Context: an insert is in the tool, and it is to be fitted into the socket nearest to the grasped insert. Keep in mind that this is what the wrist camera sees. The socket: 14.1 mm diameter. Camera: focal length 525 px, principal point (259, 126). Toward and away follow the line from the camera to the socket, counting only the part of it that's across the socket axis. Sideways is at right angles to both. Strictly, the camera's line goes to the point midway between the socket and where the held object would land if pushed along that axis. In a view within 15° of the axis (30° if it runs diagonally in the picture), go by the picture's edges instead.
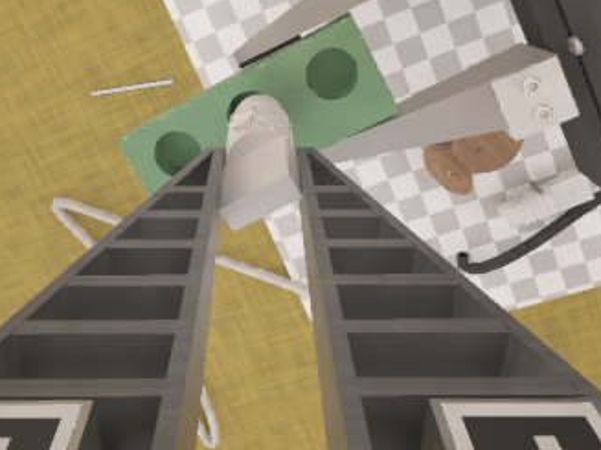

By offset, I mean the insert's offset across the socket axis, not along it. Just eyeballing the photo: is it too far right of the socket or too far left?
It's too far right.
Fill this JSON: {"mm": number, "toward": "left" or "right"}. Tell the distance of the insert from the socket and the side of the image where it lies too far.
{"mm": 2, "toward": "right"}
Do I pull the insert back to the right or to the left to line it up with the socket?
left
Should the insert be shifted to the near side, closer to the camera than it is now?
No
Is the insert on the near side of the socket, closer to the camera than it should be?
Yes
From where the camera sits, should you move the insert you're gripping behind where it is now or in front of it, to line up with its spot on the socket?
Behind
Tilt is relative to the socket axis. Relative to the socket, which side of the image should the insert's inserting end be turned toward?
Right
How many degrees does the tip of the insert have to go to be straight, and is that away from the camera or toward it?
6°, away from the camera
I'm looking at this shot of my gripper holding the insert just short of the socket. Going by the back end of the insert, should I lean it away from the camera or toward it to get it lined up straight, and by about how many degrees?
Toward the camera, 6°
